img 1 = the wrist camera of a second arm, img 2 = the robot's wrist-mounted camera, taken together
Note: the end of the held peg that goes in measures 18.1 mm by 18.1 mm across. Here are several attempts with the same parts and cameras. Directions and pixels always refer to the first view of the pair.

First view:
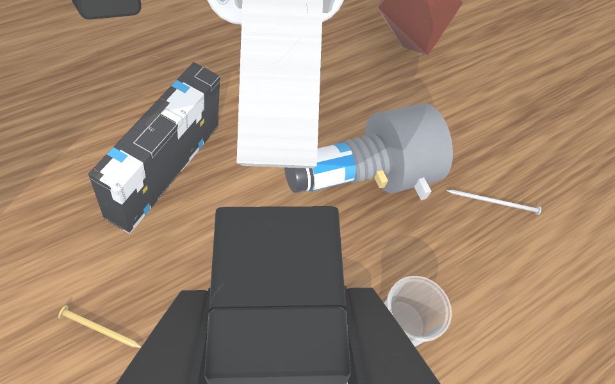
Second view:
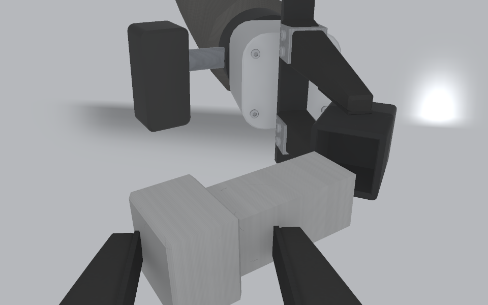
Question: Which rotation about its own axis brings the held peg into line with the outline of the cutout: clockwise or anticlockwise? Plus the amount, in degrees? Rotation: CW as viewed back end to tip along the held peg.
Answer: 0°
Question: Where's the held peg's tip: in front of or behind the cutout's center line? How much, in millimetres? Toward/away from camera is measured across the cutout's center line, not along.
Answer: 0.0 mm
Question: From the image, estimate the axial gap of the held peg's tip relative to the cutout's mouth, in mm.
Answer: 19.4 mm

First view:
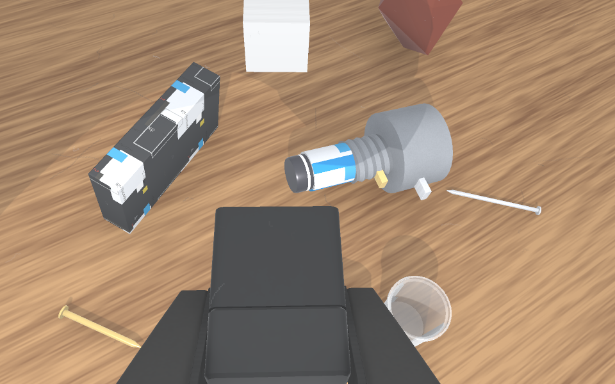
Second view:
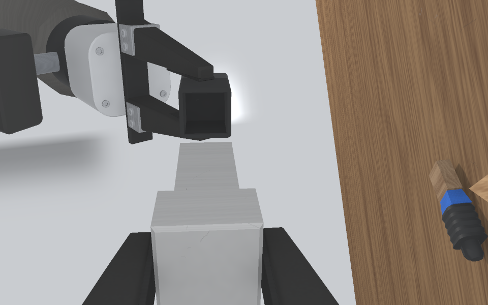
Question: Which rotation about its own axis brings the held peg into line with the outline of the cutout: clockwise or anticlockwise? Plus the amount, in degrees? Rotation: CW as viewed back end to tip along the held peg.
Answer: 0°
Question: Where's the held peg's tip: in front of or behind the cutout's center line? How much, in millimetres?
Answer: 0.0 mm
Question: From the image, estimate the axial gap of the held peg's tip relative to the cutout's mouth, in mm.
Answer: 60.6 mm

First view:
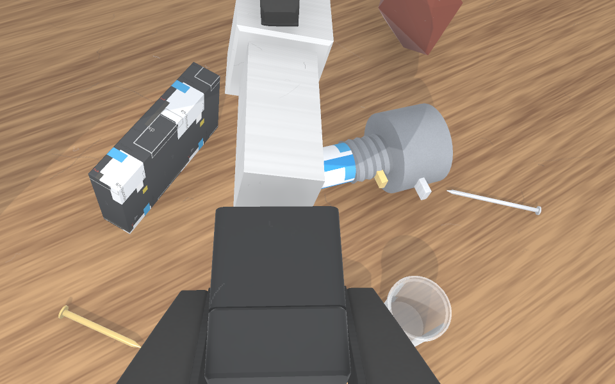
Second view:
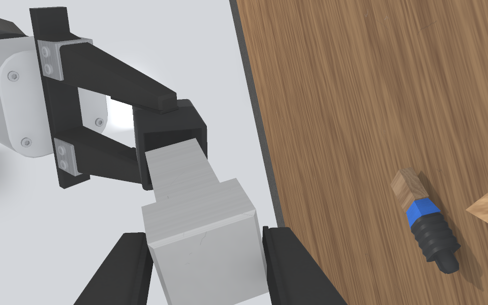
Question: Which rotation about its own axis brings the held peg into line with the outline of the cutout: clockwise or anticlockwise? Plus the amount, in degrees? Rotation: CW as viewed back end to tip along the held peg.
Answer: Clockwise, 11°
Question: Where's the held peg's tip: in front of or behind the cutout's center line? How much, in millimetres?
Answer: In front, 0.6 mm
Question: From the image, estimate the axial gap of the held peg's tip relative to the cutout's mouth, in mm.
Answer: 9.6 mm
